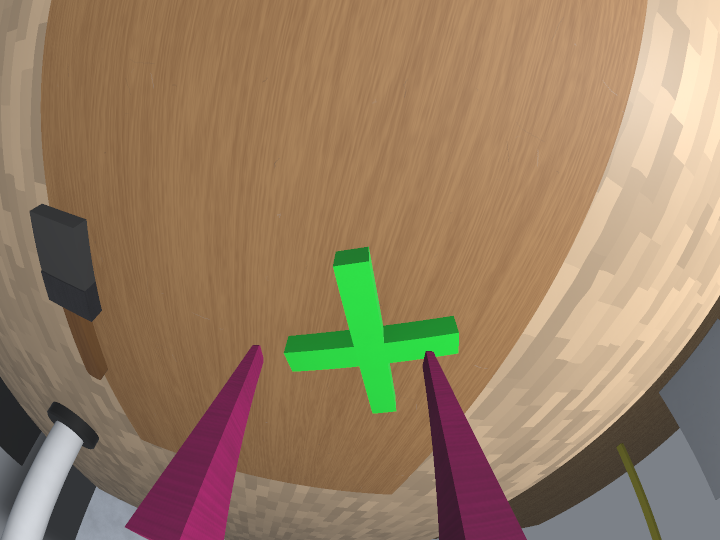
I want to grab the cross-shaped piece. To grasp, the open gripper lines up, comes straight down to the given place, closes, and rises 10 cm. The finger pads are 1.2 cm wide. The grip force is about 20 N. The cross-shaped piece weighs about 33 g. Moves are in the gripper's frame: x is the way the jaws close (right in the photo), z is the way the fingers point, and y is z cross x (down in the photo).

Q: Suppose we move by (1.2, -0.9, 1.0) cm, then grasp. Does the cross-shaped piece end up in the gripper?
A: No

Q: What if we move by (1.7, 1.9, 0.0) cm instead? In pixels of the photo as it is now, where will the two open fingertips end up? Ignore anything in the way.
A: (298, 377) and (449, 380)

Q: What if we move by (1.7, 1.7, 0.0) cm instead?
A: (297, 375) and (449, 378)

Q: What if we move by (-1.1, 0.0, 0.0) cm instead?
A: (241, 350) and (401, 357)
